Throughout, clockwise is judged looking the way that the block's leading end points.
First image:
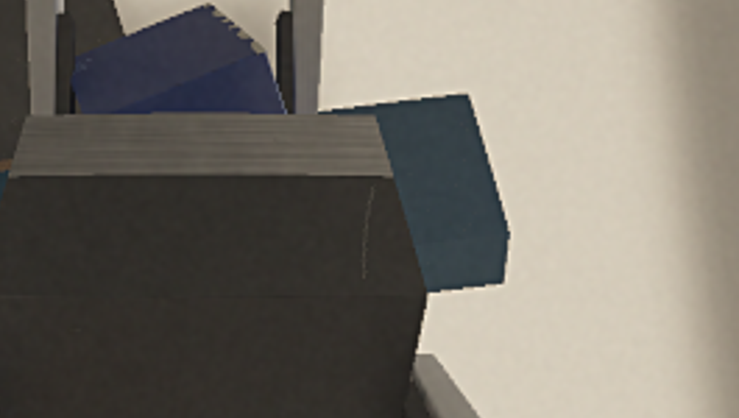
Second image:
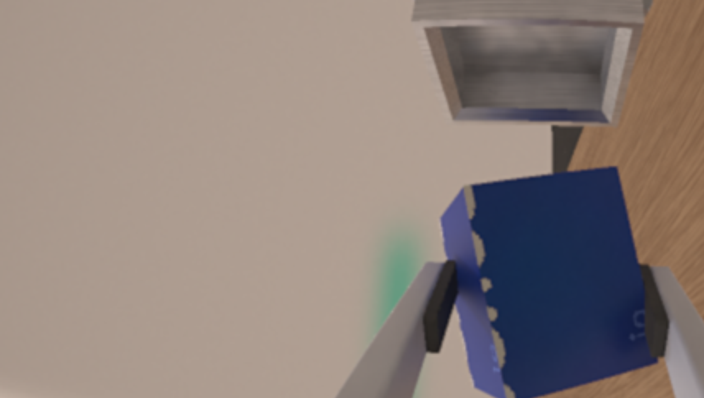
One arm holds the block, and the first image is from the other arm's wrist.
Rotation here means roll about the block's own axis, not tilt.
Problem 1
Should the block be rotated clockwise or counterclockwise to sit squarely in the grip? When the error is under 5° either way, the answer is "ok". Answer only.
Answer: counterclockwise
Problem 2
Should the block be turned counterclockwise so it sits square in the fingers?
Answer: yes
